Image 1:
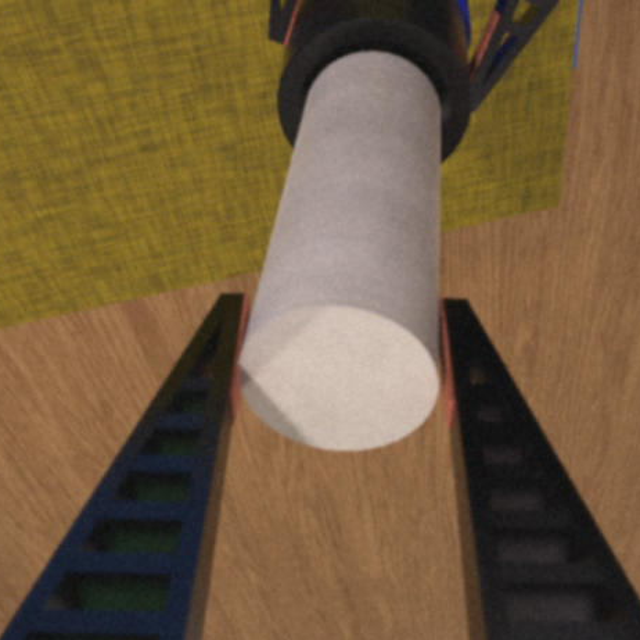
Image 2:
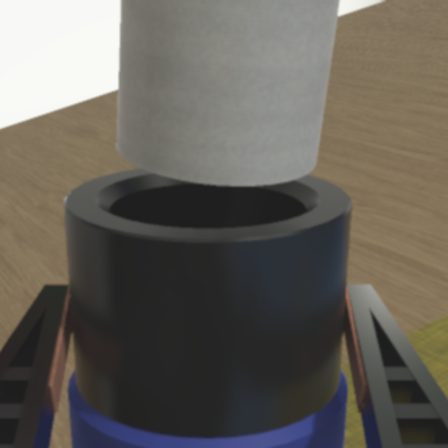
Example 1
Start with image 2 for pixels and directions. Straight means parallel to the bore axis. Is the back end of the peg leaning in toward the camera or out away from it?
toward
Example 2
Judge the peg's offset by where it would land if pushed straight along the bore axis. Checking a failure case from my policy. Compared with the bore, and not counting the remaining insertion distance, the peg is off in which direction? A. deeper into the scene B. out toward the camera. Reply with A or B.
B
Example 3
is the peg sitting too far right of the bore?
yes
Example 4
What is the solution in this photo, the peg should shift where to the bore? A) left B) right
A
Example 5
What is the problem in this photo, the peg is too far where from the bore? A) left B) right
B
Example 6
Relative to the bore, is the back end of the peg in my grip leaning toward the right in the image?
Yes
